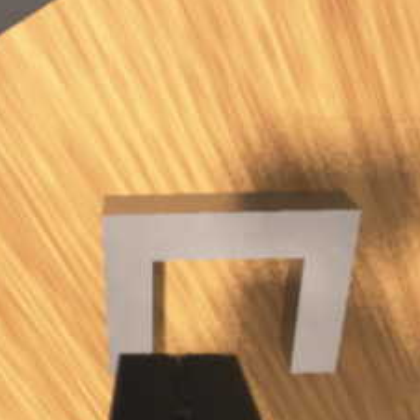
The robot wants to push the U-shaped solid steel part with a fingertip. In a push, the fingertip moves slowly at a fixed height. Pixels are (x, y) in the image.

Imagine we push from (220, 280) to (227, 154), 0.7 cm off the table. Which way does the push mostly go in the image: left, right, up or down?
up

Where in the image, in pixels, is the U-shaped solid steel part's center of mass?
(223, 269)

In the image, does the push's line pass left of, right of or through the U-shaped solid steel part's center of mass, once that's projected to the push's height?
Through it

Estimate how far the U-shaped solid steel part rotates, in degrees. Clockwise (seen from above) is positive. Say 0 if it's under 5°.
0
